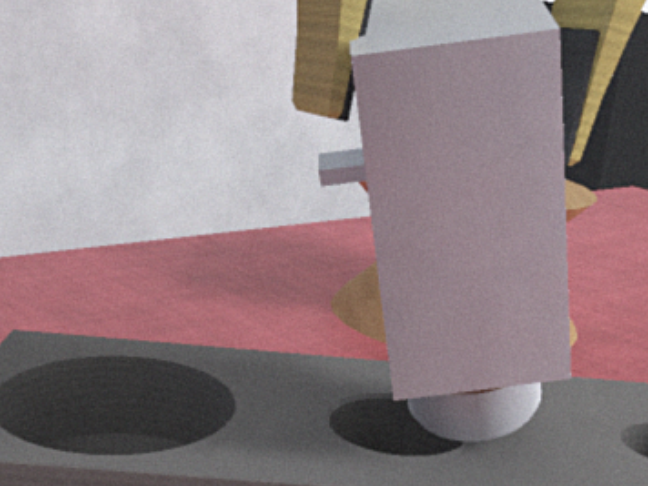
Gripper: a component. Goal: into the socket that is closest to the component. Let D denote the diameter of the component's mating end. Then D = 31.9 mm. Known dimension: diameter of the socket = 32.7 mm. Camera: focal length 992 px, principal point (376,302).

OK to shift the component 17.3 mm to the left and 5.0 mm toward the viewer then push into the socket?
No. Swing the component's back end 11° to the right and 17° away from the viewer, pivoting on its leading end. Then make that move, and guide it straight in.
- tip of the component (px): (474,399)
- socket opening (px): (397,422)
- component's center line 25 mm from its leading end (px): (466,313)
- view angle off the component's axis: 51°
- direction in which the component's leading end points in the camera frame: [0.12, 0.83, 0.55]
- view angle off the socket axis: 65°
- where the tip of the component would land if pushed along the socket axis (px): (470,424)
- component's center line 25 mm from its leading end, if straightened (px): (488,300)
